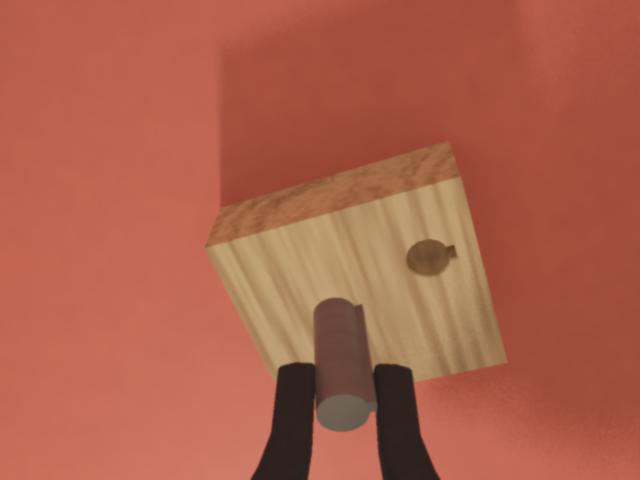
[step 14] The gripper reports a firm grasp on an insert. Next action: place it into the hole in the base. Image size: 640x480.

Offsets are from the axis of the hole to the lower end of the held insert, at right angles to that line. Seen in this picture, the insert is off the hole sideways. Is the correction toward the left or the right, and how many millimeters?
Toward the right, 24.6 mm
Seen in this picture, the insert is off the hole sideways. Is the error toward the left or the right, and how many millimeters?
Toward the left, 24.6 mm
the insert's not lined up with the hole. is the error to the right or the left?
to the left
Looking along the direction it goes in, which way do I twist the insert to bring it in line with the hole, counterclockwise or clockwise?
Twist it 3° counterclockwise.
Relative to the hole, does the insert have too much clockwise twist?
Yes.
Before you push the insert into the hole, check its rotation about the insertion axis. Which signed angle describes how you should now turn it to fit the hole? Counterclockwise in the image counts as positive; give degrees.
+3°
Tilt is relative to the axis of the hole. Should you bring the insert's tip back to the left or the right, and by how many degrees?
The right, 4°
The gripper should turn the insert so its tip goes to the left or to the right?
So the tip goes to the right.
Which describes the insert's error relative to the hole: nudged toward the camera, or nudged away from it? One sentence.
It's nudged toward the camera.
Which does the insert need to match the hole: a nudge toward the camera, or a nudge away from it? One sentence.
It needs a nudge away from the camera.
